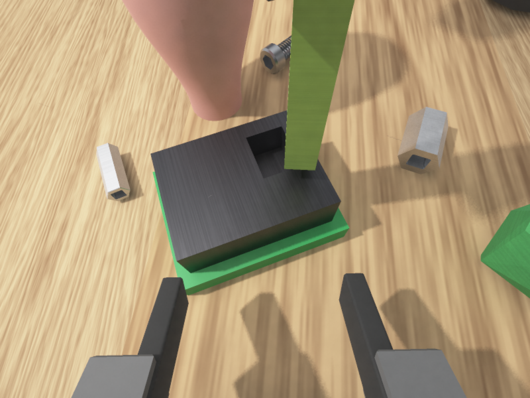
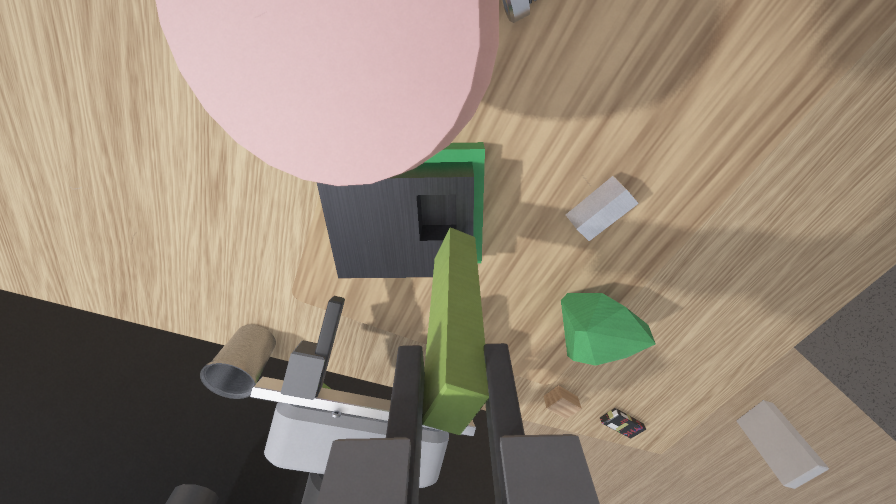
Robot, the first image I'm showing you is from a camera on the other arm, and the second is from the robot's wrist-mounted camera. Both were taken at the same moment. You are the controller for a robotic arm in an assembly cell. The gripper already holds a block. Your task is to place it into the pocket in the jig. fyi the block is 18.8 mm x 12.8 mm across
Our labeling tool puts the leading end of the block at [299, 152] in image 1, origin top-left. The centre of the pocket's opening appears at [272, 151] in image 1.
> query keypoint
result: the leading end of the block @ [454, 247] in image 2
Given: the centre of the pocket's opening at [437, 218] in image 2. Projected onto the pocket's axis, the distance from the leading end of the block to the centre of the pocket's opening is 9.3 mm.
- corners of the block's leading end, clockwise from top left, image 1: [287, 135], [313, 136], [313, 169], [286, 168]
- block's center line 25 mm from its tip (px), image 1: [305, 111]
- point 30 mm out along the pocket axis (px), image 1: [272, 105]
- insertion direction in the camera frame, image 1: [0.05, 0.44, 0.90]
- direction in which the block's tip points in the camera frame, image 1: [0.05, 0.44, 0.90]
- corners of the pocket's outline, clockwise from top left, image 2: [416, 195], [456, 194], [456, 240], [419, 240]
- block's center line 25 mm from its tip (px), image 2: [454, 277]
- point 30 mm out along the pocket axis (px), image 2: [434, 250]
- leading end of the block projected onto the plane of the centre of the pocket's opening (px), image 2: [454, 237]
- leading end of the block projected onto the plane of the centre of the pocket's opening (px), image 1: [298, 163]
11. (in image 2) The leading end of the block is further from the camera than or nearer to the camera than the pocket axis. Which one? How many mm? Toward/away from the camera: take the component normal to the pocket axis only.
10.2 mm further
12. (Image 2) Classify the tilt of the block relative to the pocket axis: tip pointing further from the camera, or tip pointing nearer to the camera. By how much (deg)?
0°
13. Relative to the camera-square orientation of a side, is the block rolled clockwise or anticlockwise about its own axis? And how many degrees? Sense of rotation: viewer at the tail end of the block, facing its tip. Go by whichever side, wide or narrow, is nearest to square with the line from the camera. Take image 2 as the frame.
24° clockwise
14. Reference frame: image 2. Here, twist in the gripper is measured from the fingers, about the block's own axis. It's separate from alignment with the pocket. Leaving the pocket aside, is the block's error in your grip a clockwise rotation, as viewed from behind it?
Yes
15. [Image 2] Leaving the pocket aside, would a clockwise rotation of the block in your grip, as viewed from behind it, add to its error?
Yes
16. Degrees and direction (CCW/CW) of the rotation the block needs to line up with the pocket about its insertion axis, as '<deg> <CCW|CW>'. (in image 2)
25 CCW
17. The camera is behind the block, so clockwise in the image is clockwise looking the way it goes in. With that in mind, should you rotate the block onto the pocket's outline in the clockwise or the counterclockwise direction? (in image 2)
Rotate it in the counterclockwise direction.
